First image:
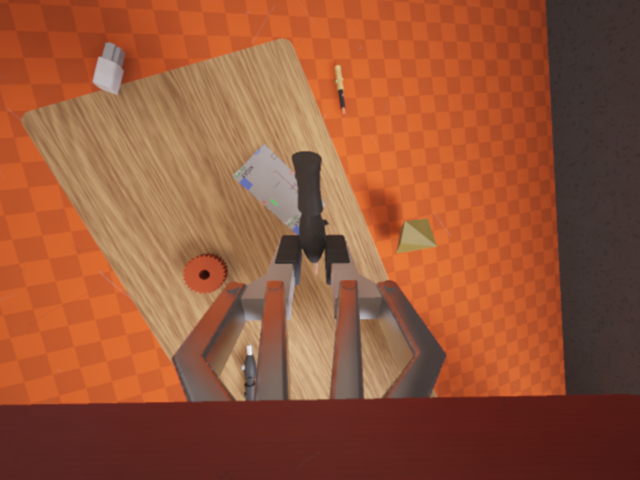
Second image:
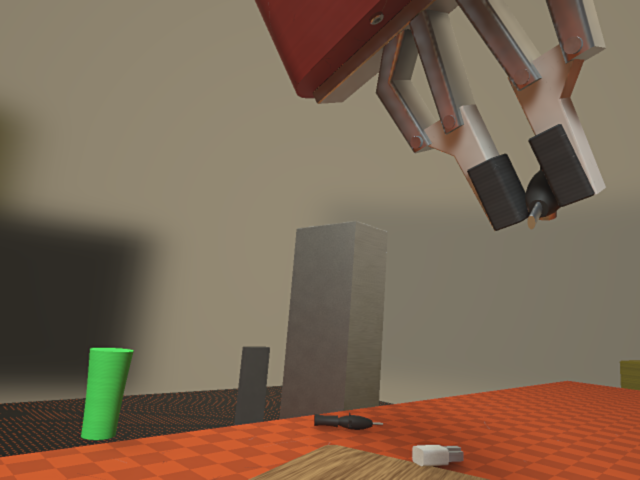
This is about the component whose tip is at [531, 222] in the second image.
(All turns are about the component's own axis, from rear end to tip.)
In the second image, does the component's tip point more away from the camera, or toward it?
Toward

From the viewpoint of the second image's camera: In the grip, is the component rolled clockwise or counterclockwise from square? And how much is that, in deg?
27° clockwise
